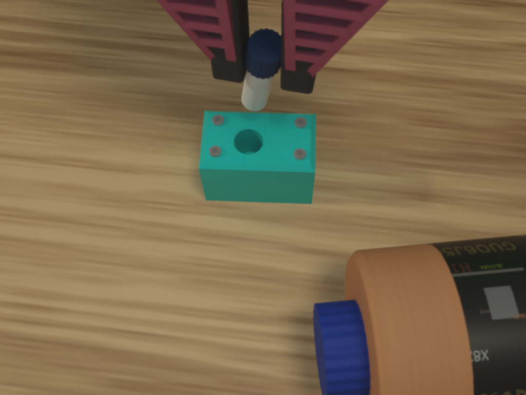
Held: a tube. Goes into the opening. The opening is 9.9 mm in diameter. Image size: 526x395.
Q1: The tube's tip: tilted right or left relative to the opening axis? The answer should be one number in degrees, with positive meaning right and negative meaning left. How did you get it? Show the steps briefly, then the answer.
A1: Tip at (253, 100)
30 mm back along its center line: (263, 58)
If it were straight, that would be at (250, 42)
The difference has a component of 11.7 px right
At about 3.43 px/mm, that's 11.7 / 3.43 = 3.4 mm
Its back end leans asin(3.4 / 30) = 7° that way, so its tip points left
Answer: -7
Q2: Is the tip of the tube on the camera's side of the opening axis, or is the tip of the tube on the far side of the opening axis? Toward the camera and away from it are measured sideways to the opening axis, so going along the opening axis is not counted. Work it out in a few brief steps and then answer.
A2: Tip at (253, 100), opening at (248, 140)
Gap along the axis ≈ 11.0 mm
Pushed straight in, it lands at (254, 118)
Its miss has a component of 22.3 px away from the camera
Scale that way ≈ 2.48 px/mm
Offset = 22.3 / 2.48 = 9.0 mm
Answer: Far side
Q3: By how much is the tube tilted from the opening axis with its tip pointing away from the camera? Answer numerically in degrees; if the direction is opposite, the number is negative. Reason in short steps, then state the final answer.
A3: If it were straight, the tube would be seen about 34° from end-on
It's seen about 24° from end-on
Its back end leans 34 - 24 = 10° towards the camera, so its tip points away from the camera
Answer: 10
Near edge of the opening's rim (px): (249, 153)
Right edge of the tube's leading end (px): (265, 100)
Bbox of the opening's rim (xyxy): [234, 128, 262, 153]
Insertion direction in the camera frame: [0.02, 0.43, 0.90]
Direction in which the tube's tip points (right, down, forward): [-0.11, 0.26, 0.96]
